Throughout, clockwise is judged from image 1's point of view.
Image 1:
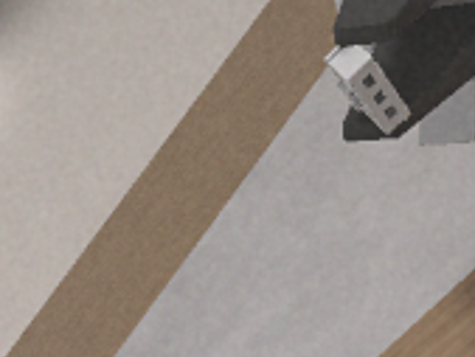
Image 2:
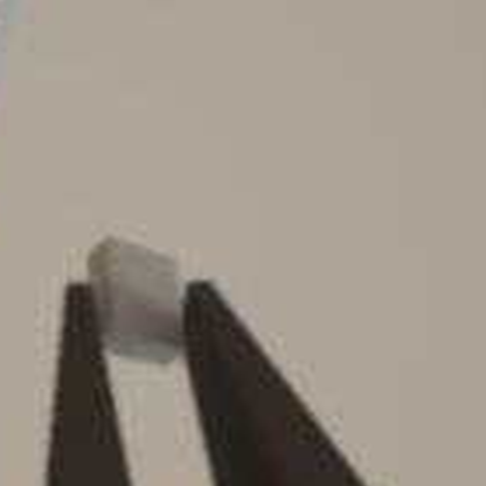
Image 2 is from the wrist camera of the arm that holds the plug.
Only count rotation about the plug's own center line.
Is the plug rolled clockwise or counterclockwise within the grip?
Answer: Counterclockwise
